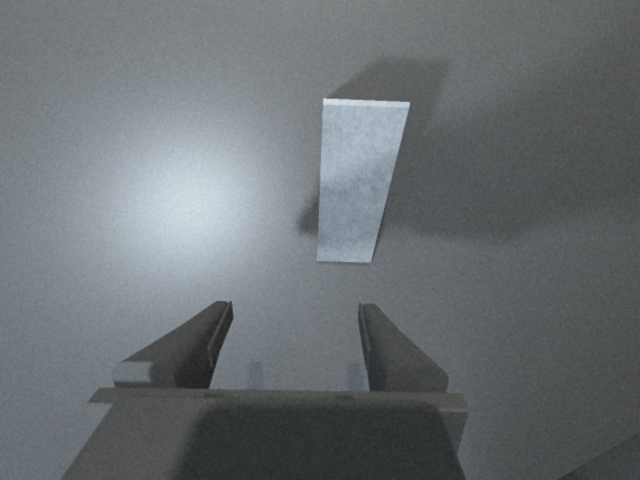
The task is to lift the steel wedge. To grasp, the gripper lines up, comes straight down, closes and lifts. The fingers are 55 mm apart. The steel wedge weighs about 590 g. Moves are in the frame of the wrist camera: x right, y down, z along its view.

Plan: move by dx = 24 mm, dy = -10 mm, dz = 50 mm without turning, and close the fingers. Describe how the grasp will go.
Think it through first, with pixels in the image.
Open fingertips: (296, 274) and (389, 275)
Their height above the table: 12 mm
Way in: clear.
Between the pads: nothing. They close 9 mm short of it.
Answer: The fingers miss it, and close on air.

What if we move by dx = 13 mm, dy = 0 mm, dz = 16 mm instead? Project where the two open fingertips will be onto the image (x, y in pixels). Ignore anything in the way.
(268, 302) and (381, 304)

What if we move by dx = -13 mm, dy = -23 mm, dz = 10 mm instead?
(210, 255) and (327, 257)
